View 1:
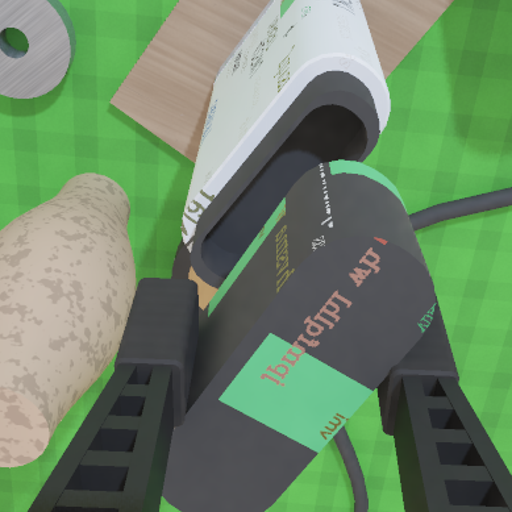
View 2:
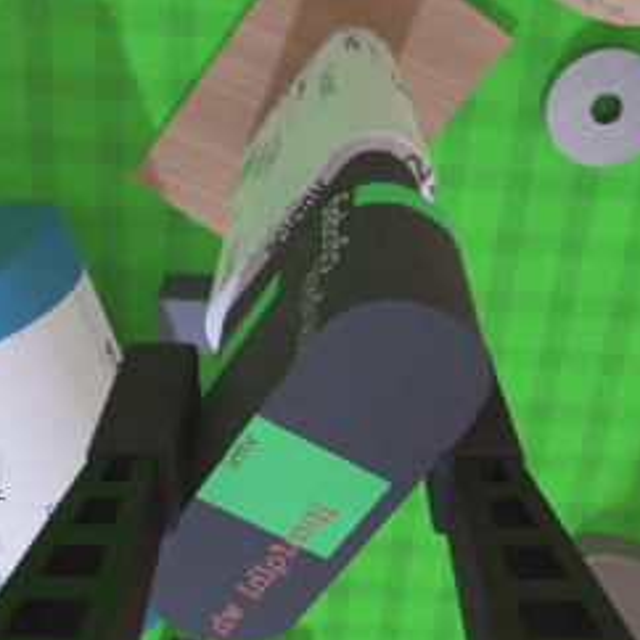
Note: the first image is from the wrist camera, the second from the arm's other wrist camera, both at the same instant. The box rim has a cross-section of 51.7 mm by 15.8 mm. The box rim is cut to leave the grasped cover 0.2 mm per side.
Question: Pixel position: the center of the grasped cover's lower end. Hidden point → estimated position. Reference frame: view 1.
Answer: (282,297)
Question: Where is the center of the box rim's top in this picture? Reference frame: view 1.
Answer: (280,198)
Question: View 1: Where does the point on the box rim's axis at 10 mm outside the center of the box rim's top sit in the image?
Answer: (280,220)
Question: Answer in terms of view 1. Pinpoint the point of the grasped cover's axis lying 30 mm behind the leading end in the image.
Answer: (285,393)
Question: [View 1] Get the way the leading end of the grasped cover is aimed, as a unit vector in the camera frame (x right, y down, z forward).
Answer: [-0.01, -0.51, 0.86]
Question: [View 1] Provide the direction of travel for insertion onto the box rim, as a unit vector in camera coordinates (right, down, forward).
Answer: [0.01, -0.55, 0.83]
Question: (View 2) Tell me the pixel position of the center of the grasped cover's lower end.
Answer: (312,342)
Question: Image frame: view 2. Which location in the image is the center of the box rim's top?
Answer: (317,292)
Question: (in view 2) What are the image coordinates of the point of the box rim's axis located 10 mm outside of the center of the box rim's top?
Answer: (317,319)
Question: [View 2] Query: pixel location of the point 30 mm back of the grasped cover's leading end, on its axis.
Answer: (306,488)
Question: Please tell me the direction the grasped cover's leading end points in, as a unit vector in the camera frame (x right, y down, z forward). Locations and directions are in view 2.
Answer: [0.01, -0.42, 0.91]
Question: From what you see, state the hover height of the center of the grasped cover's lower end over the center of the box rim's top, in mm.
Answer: 28.1 mm
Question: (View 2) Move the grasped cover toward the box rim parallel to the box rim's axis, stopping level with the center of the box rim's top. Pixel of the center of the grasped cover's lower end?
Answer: (313,260)
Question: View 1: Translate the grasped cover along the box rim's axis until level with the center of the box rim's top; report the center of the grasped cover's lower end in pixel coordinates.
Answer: (283,226)
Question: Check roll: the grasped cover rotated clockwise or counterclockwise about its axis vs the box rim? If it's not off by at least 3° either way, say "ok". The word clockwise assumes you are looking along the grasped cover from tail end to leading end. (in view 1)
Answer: Counterclockwise
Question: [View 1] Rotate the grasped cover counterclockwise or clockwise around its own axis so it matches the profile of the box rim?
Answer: Clockwise
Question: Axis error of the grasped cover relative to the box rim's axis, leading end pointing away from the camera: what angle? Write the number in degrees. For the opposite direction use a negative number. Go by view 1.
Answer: +3
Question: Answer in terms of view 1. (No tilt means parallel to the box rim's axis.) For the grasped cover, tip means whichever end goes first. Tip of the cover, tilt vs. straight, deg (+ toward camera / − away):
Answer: -3°
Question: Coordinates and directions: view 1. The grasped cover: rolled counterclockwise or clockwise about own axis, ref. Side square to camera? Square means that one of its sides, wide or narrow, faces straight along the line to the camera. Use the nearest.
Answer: Clockwise
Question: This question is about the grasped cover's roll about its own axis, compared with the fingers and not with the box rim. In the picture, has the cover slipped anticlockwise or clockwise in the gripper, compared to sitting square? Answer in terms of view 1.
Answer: clockwise
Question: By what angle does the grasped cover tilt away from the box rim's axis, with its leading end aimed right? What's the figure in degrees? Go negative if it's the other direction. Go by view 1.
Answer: -1
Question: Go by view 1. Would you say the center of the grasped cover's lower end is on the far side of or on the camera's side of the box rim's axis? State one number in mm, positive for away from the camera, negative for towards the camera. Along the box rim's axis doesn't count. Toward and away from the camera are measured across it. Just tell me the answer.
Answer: +6.3
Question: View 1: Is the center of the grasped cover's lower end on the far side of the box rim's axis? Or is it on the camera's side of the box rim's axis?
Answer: Far side
